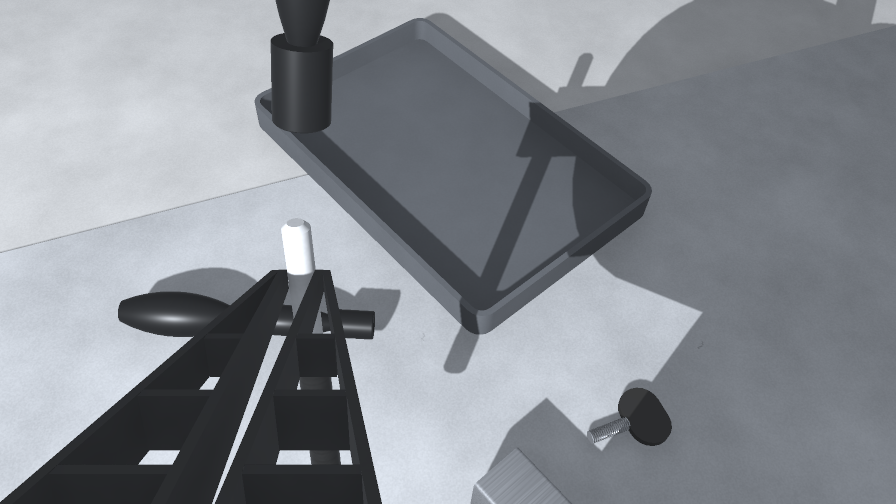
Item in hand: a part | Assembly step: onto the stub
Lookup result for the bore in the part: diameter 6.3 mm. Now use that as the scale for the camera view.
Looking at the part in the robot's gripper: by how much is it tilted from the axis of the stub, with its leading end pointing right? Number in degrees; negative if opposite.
-6

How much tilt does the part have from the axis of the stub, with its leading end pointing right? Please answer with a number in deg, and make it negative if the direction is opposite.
-6

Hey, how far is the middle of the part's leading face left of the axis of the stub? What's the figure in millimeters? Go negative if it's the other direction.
-3.6

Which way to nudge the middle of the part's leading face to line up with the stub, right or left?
Left

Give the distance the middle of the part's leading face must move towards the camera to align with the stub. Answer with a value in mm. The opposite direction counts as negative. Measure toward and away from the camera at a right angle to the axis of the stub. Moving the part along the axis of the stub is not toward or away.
-1.1

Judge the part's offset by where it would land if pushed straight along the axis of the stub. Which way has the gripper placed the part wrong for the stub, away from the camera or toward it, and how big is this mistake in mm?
Toward the camera, 1.1 mm.

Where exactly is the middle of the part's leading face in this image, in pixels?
[301, 121]

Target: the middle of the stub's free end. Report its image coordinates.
[295, 222]

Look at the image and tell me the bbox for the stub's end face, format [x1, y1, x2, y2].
[286, 218, 304, 227]

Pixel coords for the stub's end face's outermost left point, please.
[286, 223]

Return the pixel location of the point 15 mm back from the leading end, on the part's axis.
[302, 43]

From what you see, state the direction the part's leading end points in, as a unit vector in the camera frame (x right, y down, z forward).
[-0.11, 0.84, 0.54]

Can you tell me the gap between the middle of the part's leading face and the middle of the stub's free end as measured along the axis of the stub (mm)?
22.3

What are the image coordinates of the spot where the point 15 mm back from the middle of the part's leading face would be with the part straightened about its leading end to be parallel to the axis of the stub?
[292, 43]

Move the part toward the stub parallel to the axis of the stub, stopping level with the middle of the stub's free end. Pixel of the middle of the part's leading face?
[313, 223]

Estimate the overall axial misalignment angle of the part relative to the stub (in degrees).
6
